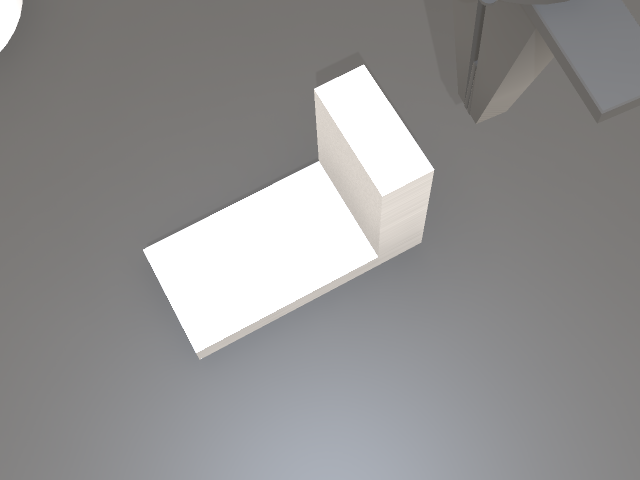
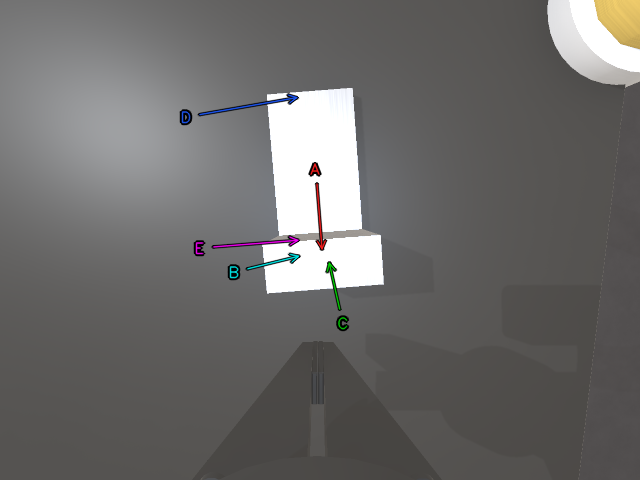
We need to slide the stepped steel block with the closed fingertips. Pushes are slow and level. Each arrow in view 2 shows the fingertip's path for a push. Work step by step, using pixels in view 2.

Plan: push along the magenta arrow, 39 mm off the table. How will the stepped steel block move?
Center of mass: [319, 218]
Path: [213, 246] to [297, 240]
Looking along the push, its line passes 10 mm right of the center of mass.
Pushing on the right turns it counterclockwise.
Answer: It slides, and turns counterclockwise by about 15° (seen from above).
